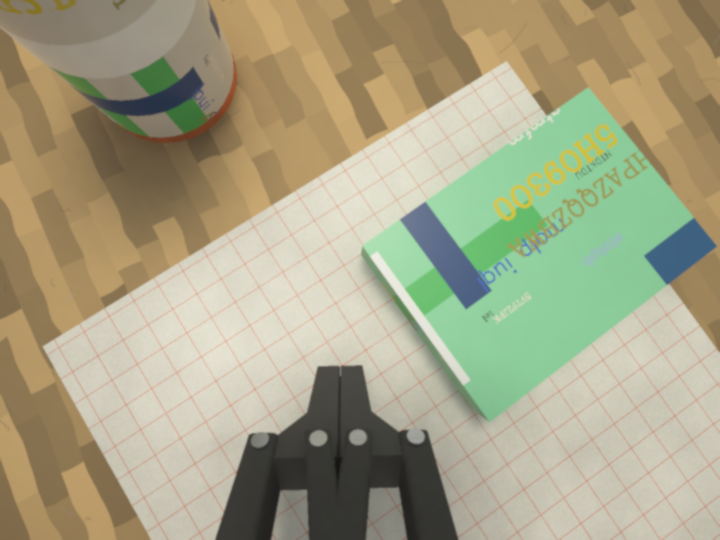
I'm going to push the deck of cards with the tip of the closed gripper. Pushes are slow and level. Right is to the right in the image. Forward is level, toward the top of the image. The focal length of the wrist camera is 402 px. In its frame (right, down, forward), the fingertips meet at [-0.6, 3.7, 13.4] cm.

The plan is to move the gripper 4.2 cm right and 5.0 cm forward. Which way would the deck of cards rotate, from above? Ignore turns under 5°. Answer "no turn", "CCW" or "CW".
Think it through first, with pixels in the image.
The push goes from [340, 381] to [462, 234].
In the image, it goes mostly up.
The center of mass is at [528, 250].
The push's line passes left of the center of mass.
Pushing up, left of the center of mass, turns it clockwise.
Answer: CW

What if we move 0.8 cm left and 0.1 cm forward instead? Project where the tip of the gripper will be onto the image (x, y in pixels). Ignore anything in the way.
[315, 379]
